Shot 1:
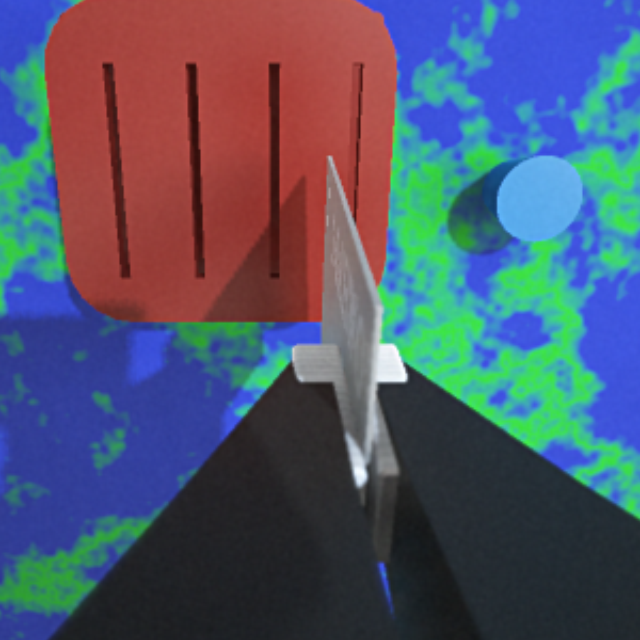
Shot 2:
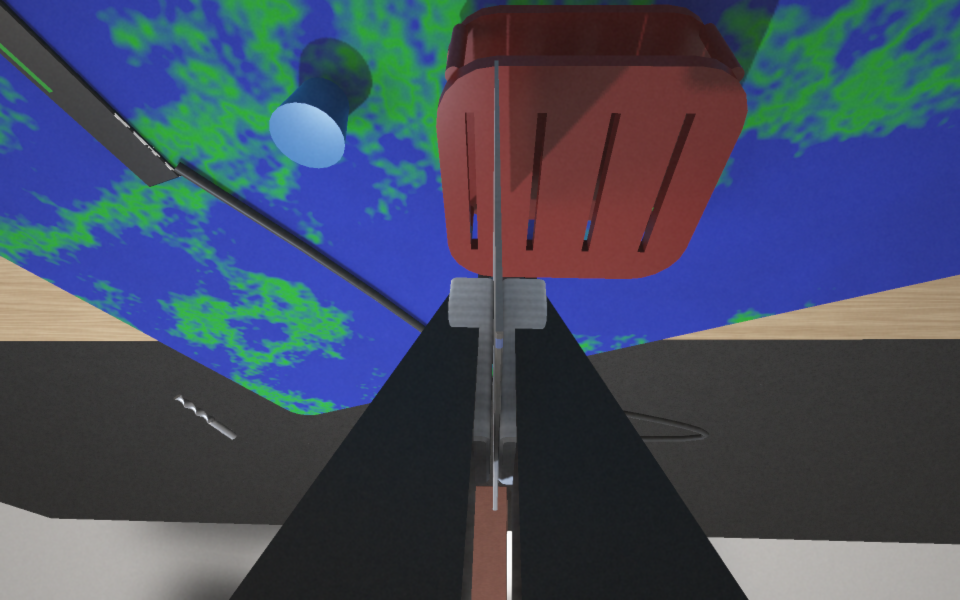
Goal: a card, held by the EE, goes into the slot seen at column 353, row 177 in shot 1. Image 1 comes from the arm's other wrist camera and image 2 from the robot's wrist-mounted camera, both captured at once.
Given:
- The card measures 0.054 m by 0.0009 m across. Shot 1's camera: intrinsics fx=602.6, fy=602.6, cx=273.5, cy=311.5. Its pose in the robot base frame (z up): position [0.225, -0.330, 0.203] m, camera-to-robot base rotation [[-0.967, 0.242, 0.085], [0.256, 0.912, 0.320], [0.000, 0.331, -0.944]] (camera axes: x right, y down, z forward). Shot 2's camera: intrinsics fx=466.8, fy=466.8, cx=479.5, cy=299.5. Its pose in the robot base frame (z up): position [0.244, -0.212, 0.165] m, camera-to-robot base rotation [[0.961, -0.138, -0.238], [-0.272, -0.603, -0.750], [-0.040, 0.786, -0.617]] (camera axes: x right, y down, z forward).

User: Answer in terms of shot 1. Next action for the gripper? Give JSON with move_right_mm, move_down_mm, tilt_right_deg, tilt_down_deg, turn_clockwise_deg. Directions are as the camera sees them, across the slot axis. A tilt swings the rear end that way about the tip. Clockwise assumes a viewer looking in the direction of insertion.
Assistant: {"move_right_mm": 7.7, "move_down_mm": -19.9, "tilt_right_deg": 1, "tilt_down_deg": -6, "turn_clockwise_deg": 0}
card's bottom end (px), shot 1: (325, 261)
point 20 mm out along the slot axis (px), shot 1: (363, 187)
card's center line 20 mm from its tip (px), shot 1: (330, 292)
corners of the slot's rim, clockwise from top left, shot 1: (352, 63), (363, 63), (353, 278), (344, 278)
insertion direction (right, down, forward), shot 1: [0.00, -0.33, 0.94]
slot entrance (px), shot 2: (472, 190)
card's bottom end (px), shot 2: (495, 161)
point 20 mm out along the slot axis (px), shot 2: (469, 232)
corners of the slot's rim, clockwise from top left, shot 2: (464, 112), (474, 112), (478, 249), (470, 249)
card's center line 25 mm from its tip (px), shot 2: (495, 213)
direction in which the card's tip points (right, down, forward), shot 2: [0.02, -0.72, 0.70]
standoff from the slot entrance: 12.0 mm
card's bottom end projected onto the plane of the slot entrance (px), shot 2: (496, 137)
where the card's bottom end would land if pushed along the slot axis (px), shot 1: (321, 250)
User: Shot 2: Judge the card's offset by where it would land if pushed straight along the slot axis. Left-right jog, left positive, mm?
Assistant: 6.5 mm
